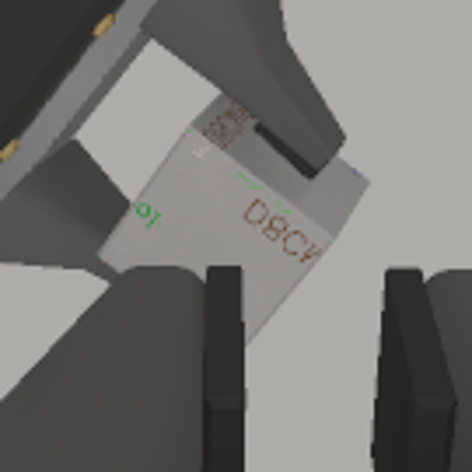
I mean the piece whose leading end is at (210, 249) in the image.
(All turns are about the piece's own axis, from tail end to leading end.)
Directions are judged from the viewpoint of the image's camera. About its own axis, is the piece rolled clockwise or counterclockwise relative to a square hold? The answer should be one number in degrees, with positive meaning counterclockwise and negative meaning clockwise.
+5
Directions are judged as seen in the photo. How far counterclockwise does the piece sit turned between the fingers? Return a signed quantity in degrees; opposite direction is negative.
+5
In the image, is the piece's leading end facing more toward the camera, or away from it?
Toward
